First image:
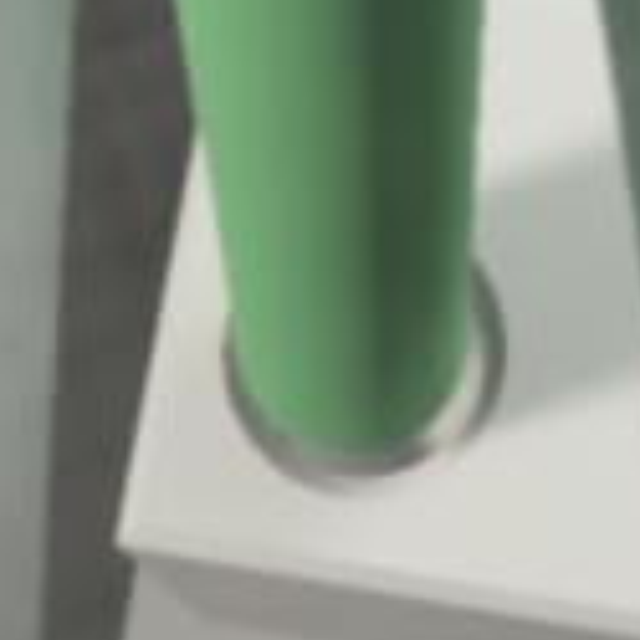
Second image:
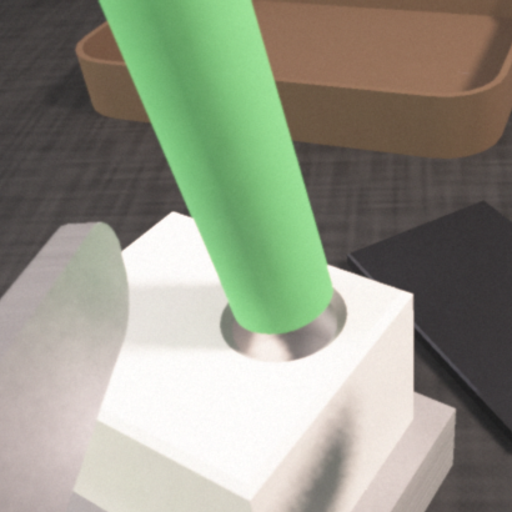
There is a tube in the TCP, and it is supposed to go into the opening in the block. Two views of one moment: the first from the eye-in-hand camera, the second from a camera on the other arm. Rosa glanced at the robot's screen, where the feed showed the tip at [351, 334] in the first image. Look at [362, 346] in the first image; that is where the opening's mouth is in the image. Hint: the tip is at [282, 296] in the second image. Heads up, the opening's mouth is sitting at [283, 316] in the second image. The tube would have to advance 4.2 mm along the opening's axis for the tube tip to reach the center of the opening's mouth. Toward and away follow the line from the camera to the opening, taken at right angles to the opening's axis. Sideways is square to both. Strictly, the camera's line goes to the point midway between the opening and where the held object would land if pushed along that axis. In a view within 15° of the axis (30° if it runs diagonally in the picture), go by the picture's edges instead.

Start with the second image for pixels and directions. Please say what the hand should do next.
Swing the tube's tail end 8 degrees to the right, pivoting on its tip. Then push it straight in.
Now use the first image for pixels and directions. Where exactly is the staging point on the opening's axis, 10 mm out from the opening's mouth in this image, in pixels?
[343, 308]
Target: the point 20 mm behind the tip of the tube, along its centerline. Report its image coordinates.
[345, 227]
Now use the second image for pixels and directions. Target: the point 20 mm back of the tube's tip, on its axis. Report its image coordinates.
[246, 196]
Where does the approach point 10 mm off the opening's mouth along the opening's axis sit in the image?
[276, 269]
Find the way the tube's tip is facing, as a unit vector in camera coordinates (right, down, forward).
[0.20, 0.71, 0.68]
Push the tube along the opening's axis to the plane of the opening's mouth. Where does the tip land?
[285, 315]
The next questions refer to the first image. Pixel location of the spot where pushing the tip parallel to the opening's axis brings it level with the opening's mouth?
[359, 350]
